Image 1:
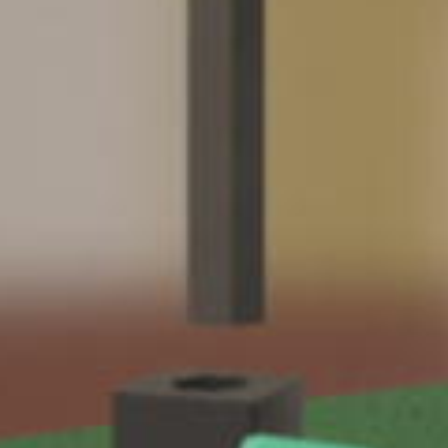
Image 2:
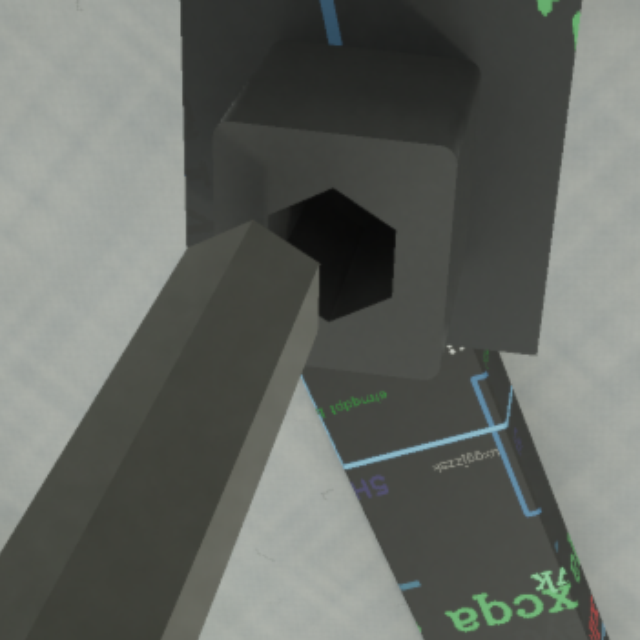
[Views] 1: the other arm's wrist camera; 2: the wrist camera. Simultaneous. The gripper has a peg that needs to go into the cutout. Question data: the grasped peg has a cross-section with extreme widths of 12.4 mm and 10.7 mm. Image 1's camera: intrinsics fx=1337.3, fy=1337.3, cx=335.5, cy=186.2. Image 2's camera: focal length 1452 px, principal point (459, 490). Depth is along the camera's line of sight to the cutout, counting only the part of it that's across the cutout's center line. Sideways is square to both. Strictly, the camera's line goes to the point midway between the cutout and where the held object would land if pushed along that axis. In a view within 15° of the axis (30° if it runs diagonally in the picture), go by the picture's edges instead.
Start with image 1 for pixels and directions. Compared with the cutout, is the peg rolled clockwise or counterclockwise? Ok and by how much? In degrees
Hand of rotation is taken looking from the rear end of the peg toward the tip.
0°
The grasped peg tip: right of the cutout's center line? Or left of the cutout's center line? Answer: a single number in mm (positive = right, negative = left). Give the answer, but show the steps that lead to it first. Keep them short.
Tip at (225, 321), cutout at (210, 383)
Gap along the axis ≈ 8.3 mm
Pushed straight in, it lands at (225, 377)
Its miss has a component of 14.7 px right
Scale that way ≈ 6.88 px/mm
Offset = 14.7 / 6.88 = 2.1 mm
Final answer: 2.1
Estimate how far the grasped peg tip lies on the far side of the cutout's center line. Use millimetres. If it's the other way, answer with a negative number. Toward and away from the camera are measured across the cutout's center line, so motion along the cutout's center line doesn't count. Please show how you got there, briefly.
Image 1: tip at (225, 321), cutout at (210, 383)
Image 2: tip at (253, 290), cutout at (330, 256)
Let g be the gap along the axis, d the offset away from image 1's camera, and s the offset to the right in image 1
s ≈ 2.1 mm
In image 1 it looks 9.0 mm out along the axis: 0.98 g + 0.18 d = 9.0
In image 2 it looks -4.7 mm across the axis (right is positive): -0.75 d - 0.66 s = -4.7
Solving: g = 8.4 mm, d = 4.4 mm
Final answer: 4.4
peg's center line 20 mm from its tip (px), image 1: (225, 185)
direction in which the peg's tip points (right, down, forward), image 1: [0.00, 1.00, 0.04]
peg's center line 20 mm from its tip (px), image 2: (191, 416)
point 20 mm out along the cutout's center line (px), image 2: (284, 369)
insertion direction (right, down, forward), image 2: [0.10, -0.55, 0.83]
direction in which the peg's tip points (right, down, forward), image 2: [0.10, -0.55, 0.83]
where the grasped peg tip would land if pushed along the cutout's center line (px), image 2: (274, 248)
